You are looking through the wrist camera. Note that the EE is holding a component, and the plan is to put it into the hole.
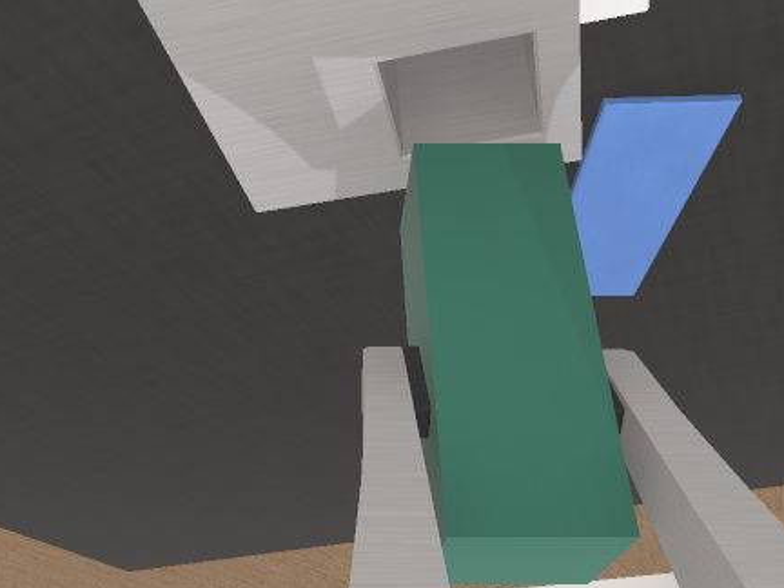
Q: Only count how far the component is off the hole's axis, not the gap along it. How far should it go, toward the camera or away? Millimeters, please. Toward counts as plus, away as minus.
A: +6.2 mm
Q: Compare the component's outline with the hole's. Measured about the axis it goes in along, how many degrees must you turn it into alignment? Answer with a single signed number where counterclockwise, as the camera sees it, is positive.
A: +15 degrees
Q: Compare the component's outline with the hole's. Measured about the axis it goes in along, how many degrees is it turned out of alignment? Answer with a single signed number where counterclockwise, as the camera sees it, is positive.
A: -15 degrees
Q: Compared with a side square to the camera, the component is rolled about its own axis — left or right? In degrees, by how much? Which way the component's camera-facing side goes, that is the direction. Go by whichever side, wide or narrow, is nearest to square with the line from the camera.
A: 14 deg right
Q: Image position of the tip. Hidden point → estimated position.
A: [475, 188]
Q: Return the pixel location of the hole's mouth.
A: [462, 101]
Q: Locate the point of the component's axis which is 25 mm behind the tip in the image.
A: [493, 332]
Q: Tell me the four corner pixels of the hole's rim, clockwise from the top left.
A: [377, 65], [533, 34], [540, 134], [403, 157]
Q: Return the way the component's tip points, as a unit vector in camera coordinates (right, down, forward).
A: [0.00, -0.84, 0.55]
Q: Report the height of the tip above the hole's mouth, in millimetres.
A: 12.2
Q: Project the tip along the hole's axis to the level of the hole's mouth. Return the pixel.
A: [467, 127]
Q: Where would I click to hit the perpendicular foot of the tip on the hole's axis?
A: [470, 163]
